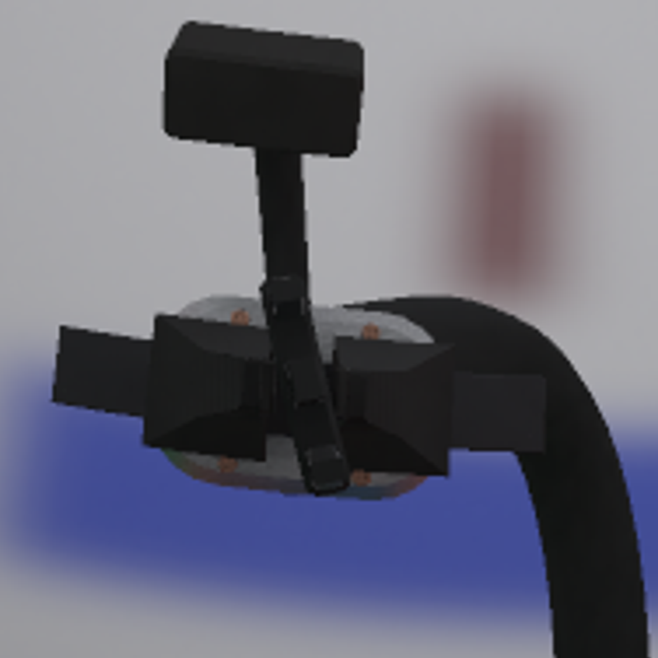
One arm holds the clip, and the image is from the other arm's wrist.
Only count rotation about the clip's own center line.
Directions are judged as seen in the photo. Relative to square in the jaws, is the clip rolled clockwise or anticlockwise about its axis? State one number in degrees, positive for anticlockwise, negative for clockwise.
17
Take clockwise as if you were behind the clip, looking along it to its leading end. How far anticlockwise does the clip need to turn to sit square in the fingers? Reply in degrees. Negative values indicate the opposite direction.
17
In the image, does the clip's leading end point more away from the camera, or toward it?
Toward
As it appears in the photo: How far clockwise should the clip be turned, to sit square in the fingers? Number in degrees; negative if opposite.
17
